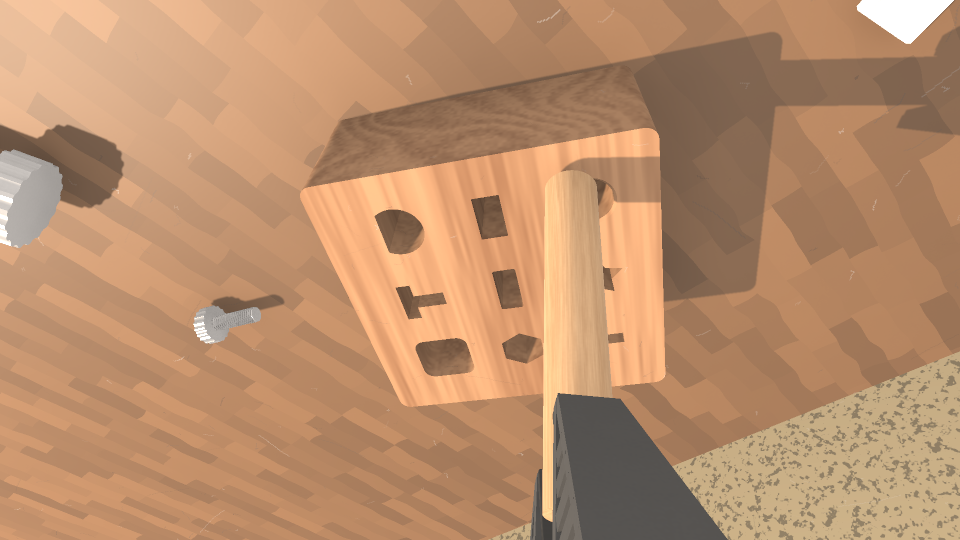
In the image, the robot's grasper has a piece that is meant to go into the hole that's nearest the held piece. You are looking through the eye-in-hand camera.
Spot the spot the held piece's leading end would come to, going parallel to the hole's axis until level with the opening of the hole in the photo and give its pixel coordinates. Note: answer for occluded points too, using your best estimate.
(569, 182)
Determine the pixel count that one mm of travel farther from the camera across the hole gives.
2.5
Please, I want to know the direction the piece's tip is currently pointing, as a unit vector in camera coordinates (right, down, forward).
[0.08, -0.78, 0.62]
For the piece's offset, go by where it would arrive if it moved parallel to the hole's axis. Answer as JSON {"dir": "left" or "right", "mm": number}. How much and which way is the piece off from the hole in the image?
{"dir": "left", "mm": 5}
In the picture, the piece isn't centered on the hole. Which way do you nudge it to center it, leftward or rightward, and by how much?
Rightward, 5 mm
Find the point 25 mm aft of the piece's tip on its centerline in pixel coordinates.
(572, 248)
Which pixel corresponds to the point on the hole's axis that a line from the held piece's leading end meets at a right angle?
(589, 209)
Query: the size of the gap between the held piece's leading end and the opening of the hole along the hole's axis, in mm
4
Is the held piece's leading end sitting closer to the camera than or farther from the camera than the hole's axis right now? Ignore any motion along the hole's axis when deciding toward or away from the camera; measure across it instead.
closer
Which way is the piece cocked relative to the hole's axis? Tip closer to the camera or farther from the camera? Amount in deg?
11° closer
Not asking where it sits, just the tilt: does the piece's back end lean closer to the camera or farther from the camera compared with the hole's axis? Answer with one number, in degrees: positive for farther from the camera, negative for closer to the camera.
+11
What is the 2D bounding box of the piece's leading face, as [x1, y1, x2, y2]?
[545, 170, 596, 207]
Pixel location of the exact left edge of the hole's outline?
(563, 206)
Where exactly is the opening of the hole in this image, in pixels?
(588, 202)
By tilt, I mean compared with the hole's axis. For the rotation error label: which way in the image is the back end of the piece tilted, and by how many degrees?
Left, 5°
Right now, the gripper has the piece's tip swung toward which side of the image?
Right
